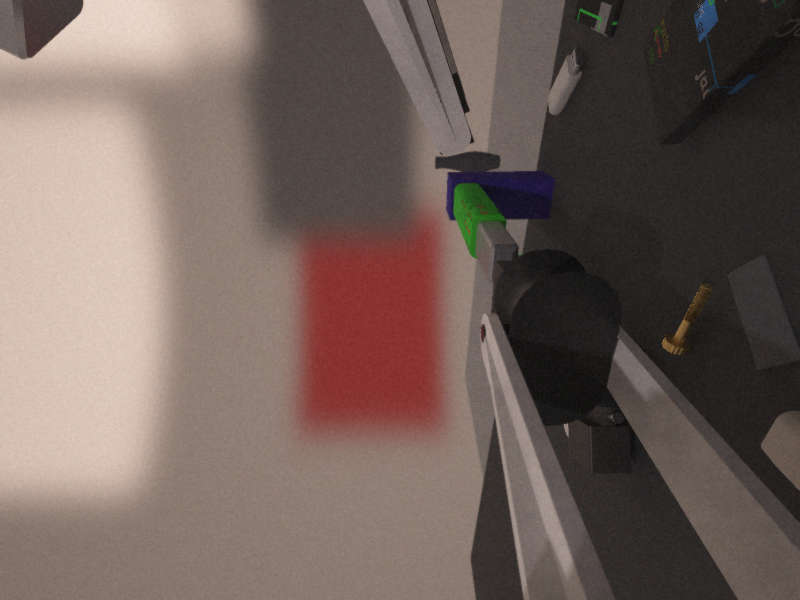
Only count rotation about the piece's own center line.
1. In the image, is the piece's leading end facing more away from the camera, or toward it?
Away
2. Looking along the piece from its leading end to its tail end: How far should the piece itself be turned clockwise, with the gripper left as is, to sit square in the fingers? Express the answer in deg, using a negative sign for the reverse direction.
0
